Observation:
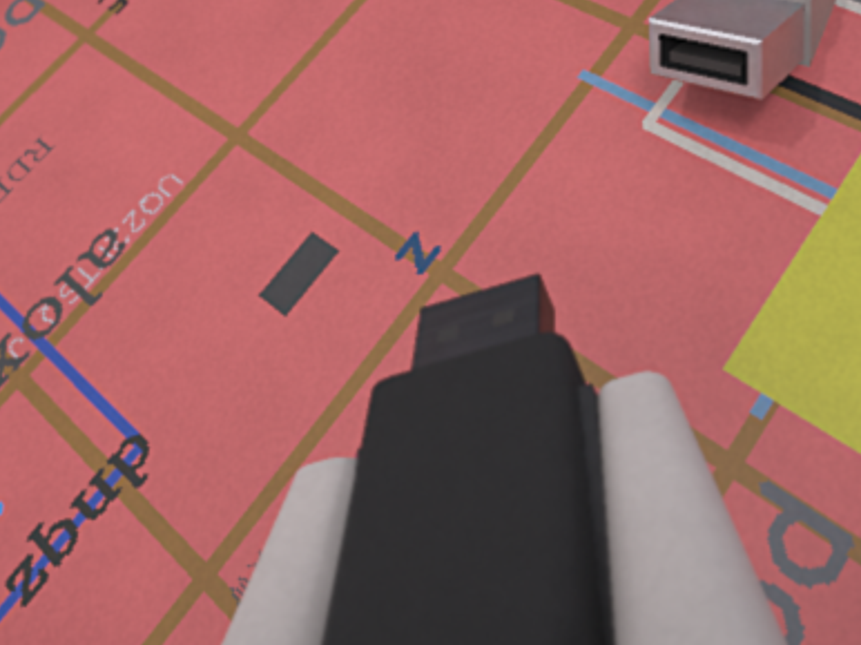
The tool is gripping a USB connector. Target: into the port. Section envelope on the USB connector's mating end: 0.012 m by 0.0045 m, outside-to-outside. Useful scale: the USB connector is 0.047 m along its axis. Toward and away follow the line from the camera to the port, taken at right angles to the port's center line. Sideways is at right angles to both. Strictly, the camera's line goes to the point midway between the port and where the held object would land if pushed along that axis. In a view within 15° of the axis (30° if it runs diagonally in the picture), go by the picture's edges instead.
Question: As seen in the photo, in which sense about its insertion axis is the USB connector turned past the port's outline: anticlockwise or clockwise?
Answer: anticlockwise
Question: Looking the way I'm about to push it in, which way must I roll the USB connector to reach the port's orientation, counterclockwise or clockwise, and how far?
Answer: Clockwise, 19°.
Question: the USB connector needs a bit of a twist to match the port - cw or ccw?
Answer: cw
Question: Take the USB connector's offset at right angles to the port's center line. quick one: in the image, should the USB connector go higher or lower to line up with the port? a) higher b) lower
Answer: a
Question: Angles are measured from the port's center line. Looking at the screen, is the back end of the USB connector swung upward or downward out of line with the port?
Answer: downward
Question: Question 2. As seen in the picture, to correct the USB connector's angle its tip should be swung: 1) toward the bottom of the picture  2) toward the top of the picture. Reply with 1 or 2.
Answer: 1
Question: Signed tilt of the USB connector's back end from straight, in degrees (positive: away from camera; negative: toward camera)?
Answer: -21°
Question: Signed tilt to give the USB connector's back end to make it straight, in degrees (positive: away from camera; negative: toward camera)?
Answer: +21°
